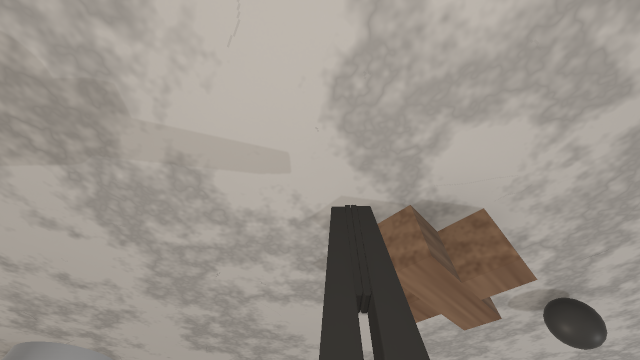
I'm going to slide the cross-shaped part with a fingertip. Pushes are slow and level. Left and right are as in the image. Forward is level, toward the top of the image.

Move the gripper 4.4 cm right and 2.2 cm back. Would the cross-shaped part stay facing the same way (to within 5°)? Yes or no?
No

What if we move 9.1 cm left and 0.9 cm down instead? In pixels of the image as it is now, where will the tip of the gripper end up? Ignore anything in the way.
(120, 198)
